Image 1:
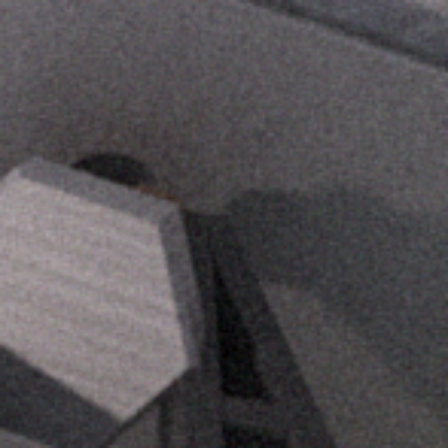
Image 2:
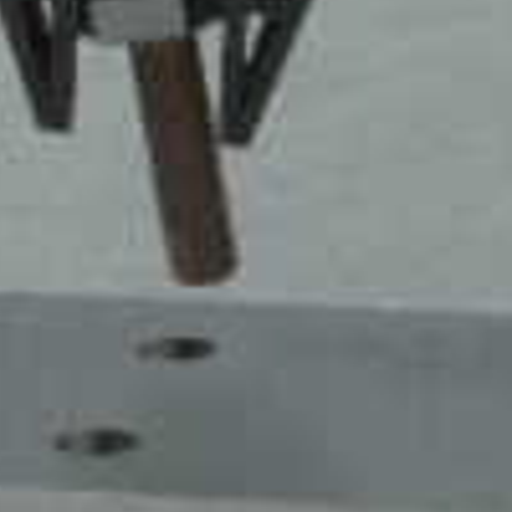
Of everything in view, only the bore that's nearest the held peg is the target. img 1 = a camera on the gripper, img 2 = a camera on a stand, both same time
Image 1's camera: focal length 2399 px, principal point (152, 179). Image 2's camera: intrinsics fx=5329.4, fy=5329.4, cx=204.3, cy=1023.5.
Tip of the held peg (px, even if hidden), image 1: (147, 233)
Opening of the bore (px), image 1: (108, 208)
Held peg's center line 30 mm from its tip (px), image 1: (51, 317)
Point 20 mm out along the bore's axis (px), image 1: (93, 263)
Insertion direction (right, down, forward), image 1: [0.03, -0.16, 0.99]
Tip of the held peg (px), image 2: (206, 279)
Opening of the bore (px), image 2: (176, 349)
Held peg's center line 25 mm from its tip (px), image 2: (160, 25)
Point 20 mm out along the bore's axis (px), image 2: (170, 146)
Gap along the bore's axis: 6.9 mm
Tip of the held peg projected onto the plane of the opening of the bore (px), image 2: (208, 349)
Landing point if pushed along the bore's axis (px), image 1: (151, 215)
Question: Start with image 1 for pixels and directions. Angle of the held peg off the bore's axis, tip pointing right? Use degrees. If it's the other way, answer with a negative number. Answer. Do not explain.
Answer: 8
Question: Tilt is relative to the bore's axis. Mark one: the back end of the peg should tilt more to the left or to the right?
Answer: right
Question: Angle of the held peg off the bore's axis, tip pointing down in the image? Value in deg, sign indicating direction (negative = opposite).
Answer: 1
